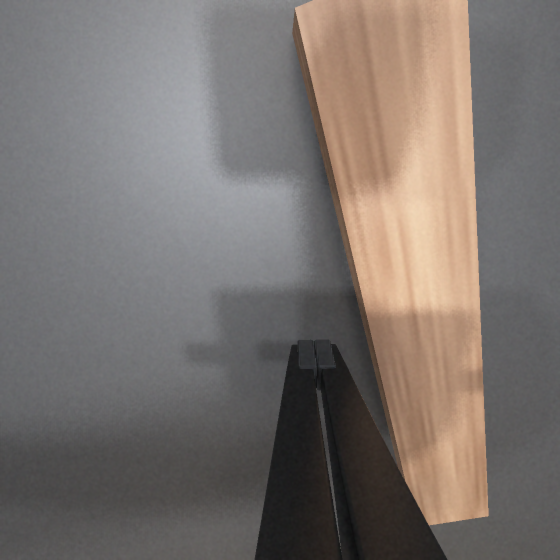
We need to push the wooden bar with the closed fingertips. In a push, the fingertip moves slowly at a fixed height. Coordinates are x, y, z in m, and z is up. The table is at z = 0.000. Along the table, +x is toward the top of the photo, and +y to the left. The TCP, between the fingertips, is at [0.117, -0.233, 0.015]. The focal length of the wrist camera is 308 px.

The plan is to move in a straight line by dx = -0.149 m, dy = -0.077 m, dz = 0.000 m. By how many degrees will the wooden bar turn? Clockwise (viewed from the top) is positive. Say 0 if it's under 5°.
0

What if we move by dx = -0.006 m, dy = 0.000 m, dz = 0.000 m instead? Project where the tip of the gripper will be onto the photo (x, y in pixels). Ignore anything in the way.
[312, 363]
